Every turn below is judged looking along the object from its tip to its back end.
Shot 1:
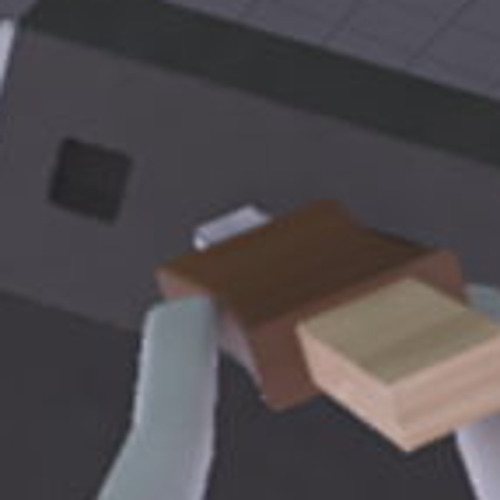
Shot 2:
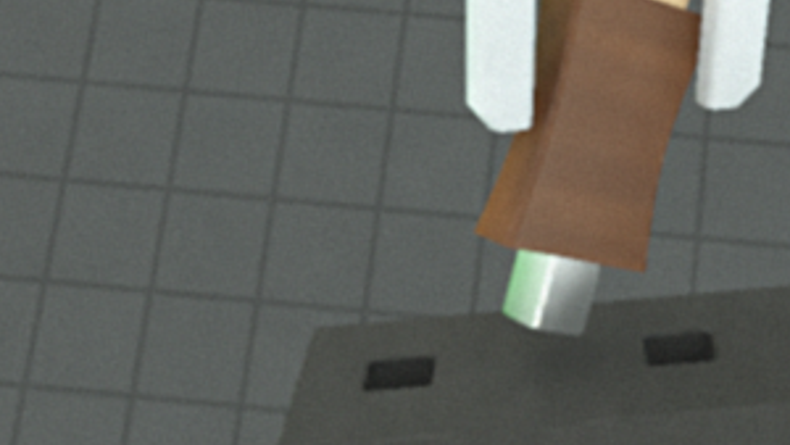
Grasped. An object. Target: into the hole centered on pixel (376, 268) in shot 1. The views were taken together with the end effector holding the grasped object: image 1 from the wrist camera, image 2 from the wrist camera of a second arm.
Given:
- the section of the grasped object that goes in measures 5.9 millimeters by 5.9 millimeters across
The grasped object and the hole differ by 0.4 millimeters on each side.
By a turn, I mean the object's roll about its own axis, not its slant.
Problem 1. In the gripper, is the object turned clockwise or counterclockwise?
Clockwise
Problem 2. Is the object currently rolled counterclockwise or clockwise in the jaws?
Clockwise
